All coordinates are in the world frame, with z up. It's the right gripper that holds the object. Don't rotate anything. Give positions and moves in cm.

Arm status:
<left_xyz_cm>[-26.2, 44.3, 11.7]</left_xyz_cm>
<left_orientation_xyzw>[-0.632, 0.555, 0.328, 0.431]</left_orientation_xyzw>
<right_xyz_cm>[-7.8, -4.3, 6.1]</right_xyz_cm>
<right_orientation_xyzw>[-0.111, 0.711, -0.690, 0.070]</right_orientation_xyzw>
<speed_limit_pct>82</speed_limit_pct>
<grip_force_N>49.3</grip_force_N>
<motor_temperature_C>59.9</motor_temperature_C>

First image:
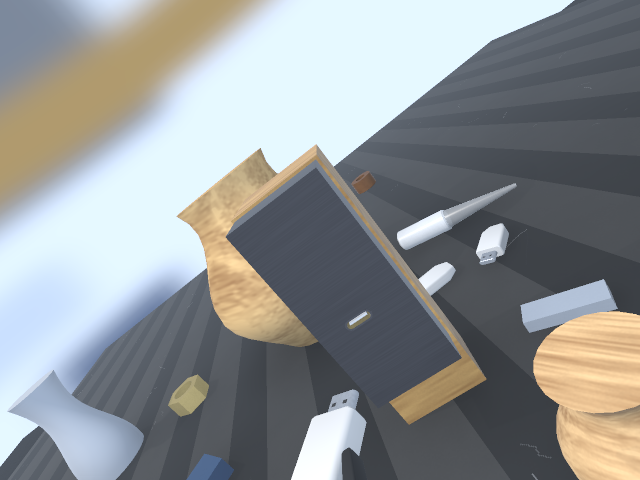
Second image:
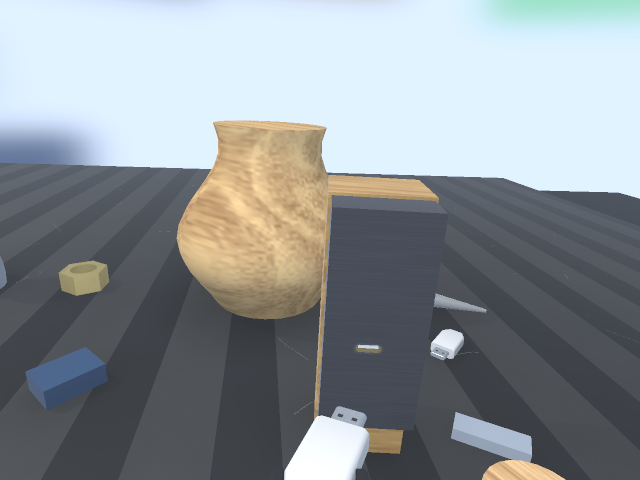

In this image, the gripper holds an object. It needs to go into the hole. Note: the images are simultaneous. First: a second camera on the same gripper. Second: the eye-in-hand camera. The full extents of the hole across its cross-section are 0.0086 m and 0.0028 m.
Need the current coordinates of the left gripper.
[-26.2, 44.3, 11.7]

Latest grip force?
49.3 N
